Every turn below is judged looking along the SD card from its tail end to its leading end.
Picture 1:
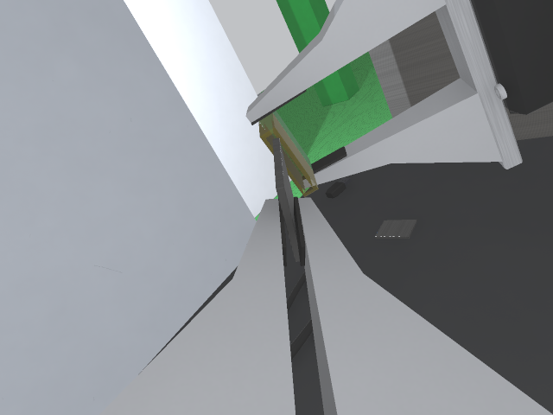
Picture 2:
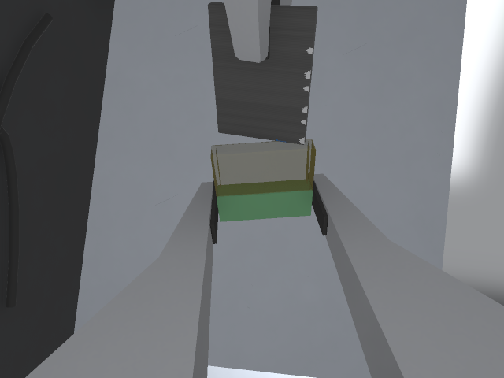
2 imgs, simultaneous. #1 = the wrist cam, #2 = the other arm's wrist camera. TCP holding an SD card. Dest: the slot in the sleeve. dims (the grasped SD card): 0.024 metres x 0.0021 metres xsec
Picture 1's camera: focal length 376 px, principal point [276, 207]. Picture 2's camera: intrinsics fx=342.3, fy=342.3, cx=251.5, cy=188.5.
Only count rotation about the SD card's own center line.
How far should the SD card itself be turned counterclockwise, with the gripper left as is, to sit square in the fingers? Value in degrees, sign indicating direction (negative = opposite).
-11.8
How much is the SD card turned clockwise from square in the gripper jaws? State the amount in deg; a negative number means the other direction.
-11.8
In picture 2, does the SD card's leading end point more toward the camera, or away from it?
away
